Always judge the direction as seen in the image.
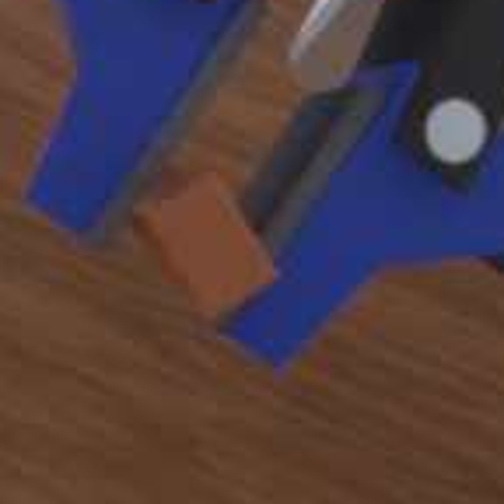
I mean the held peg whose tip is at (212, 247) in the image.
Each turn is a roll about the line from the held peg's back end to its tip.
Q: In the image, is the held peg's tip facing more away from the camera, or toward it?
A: toward
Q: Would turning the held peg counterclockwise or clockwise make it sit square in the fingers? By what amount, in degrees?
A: counterclockwise, 23°
